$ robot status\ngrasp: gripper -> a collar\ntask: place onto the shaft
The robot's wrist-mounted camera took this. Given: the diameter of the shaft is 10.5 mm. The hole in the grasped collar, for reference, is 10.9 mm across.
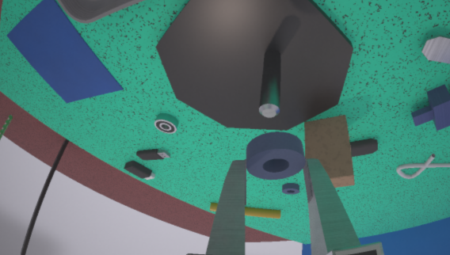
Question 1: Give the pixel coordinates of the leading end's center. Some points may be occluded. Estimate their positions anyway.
[274, 149]
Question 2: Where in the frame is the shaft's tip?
[269, 113]
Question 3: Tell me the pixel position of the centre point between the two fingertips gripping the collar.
[275, 162]
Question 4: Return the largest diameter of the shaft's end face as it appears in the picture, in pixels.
14
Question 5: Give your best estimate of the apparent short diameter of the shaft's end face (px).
9
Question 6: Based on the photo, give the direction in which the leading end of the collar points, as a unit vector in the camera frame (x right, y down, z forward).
[0.00, -0.71, 0.71]
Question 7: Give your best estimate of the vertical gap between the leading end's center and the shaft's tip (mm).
23.0
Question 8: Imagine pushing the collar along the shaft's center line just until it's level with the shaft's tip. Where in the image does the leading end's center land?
[276, 107]
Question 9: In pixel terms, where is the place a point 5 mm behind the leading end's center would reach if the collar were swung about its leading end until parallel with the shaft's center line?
[273, 159]
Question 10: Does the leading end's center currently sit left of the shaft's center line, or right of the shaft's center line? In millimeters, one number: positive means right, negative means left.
3.5
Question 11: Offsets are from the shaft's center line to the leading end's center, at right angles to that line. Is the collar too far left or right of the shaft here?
right
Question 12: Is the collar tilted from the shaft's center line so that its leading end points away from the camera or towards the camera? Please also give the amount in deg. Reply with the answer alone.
5° away
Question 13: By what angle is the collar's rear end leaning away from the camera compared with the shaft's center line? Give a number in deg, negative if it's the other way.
-5
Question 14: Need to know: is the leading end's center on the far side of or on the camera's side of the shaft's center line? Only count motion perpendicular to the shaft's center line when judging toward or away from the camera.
camera's side
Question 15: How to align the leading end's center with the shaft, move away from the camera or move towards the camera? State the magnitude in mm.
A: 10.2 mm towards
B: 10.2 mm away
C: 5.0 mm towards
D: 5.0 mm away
D
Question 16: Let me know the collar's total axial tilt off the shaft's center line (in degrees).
9
